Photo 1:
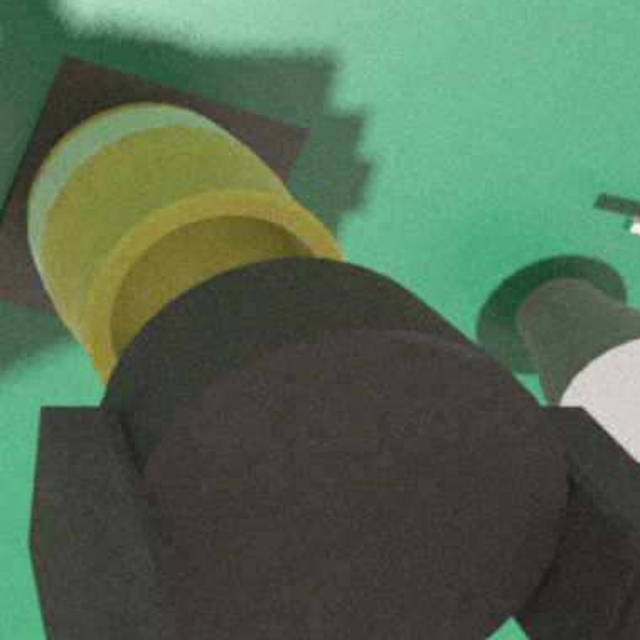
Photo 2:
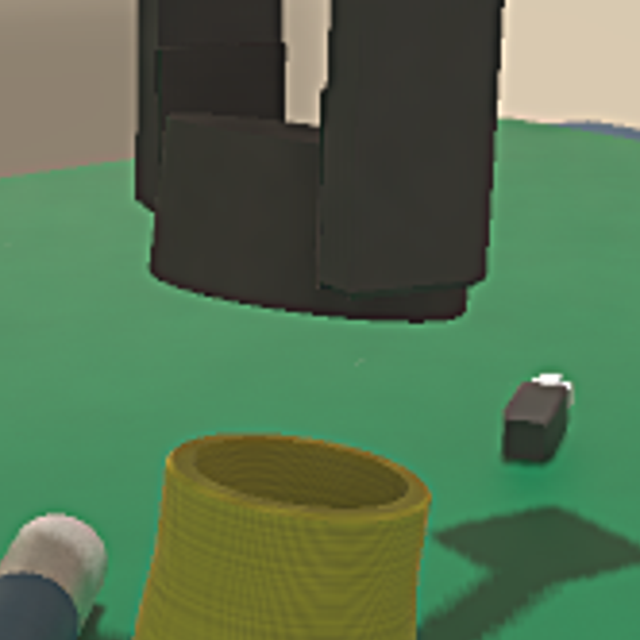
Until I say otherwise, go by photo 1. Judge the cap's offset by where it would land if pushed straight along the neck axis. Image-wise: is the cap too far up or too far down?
Too far down
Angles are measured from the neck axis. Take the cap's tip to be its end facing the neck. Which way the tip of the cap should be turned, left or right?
It should be turned to the left.
